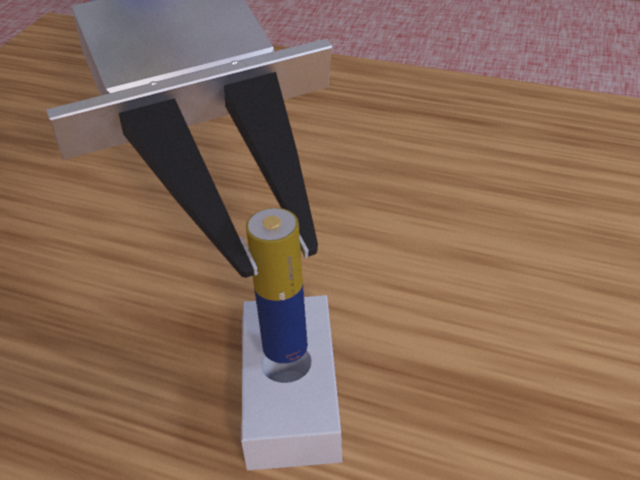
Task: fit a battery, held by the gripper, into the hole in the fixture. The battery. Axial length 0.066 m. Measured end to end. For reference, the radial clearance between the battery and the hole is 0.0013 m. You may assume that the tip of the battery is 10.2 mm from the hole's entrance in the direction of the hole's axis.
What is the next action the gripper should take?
It's lined up and straight, so guide it straight in.
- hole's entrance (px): (286, 362)
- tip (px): (285, 346)
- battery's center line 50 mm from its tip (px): (275, 255)
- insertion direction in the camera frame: [0.04, 0.74, 0.67]
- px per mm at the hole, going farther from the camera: 1.9
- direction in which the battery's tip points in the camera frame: [0.04, 0.74, 0.67]
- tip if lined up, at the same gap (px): (284, 346)
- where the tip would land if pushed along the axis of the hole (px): (286, 362)
